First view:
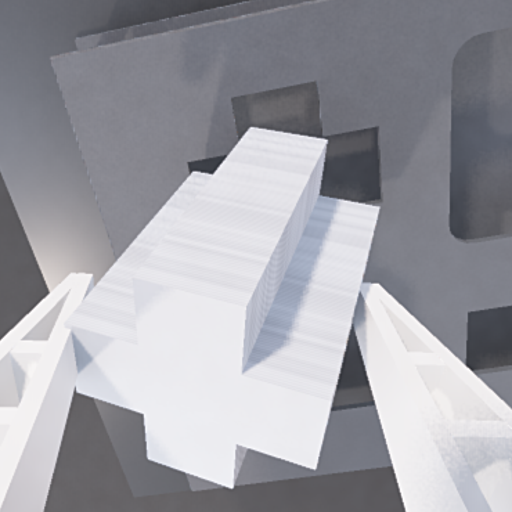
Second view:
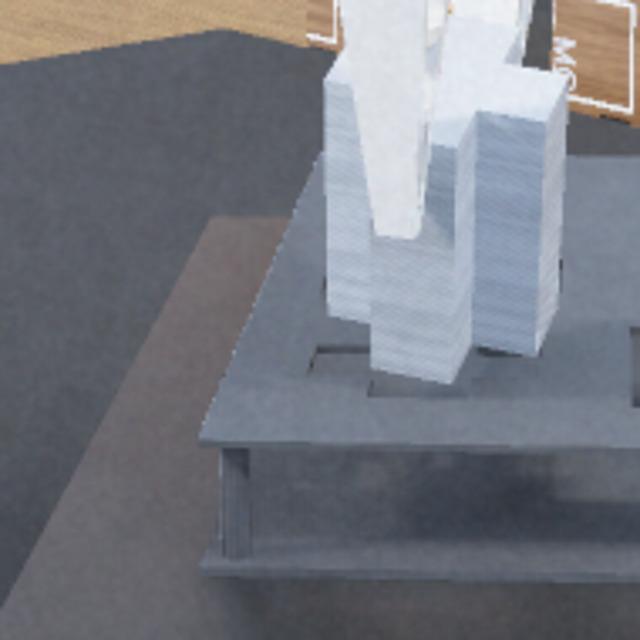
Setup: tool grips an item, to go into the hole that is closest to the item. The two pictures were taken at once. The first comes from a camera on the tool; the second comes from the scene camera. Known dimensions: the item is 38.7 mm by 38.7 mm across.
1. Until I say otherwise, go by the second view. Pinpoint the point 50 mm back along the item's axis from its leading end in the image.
[447, 78]
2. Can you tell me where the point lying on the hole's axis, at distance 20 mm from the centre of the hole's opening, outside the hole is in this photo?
[425, 256]
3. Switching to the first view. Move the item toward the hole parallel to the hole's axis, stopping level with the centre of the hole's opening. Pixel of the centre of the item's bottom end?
[274, 199]
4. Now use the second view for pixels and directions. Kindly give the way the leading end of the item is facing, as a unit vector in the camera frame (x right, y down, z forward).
[-0.06, 0.78, 0.62]
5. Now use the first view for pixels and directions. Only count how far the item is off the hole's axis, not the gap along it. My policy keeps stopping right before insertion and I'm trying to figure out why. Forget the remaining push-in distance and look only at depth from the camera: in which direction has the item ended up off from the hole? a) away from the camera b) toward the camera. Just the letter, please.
a
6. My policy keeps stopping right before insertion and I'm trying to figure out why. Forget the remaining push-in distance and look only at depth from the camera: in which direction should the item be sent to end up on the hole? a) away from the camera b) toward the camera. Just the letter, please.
b
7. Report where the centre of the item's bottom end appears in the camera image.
[279, 219]
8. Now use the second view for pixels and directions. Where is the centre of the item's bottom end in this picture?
[443, 311]
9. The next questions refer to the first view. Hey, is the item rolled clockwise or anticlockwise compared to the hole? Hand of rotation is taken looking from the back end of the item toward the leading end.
clockwise
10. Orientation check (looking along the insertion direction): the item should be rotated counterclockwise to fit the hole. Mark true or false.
True
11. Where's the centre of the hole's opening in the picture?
[286, 182]
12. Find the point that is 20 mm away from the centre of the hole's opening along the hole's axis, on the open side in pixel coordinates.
[298, 222]
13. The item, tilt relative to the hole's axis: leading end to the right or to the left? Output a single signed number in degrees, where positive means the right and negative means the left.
+21
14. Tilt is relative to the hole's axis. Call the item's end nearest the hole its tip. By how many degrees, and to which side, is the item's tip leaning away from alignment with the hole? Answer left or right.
21 degrees, right
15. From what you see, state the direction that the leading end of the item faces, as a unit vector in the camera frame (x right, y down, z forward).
[0.35, -0.56, 0.75]
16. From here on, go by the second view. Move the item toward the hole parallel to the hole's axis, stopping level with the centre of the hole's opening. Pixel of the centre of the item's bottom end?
[443, 367]
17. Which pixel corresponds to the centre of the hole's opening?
[425, 361]
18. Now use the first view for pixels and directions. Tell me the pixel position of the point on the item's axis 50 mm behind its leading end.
[189, 395]
